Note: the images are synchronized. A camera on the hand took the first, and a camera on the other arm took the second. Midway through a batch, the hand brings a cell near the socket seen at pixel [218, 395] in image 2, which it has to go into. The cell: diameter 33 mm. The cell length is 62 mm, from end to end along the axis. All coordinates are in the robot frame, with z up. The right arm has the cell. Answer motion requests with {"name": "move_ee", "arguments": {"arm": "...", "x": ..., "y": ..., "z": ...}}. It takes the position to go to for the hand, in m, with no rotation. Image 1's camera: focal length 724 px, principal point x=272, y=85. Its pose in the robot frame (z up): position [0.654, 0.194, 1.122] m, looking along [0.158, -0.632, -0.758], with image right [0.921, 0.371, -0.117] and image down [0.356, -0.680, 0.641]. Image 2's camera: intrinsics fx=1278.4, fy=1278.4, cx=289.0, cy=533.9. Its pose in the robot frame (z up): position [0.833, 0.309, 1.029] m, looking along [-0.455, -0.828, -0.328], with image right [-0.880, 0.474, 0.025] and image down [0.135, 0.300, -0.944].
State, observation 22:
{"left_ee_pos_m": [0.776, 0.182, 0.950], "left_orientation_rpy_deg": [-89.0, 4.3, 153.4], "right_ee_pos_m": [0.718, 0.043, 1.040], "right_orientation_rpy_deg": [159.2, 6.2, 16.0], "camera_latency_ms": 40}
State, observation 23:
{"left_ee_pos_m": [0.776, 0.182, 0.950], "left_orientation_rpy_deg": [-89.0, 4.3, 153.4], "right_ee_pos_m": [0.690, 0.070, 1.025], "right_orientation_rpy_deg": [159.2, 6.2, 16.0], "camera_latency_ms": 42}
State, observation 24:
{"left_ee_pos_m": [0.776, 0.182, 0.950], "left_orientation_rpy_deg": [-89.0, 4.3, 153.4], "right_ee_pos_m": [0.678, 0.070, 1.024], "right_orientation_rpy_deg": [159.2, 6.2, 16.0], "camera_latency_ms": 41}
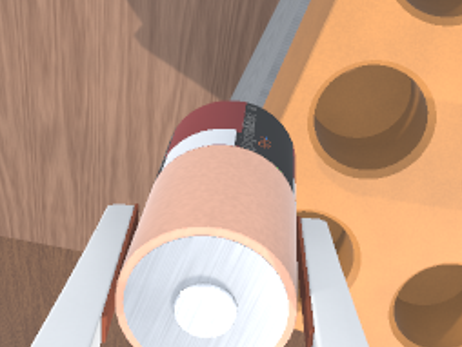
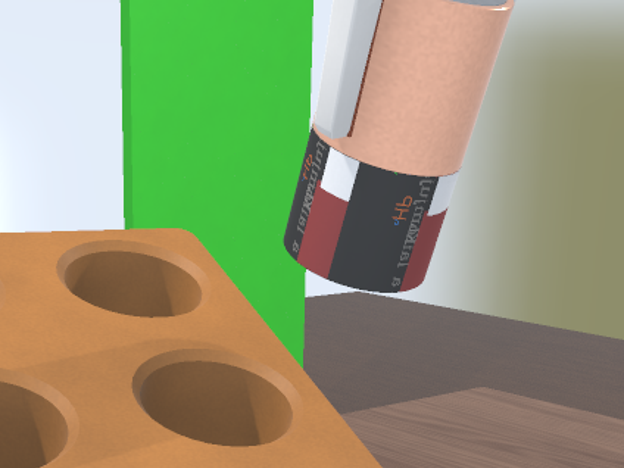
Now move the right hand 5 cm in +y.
{"name": "move_ee", "arguments": {"arm": "right", "x": 0.678, "y": 0.120, "z": 1.024}}
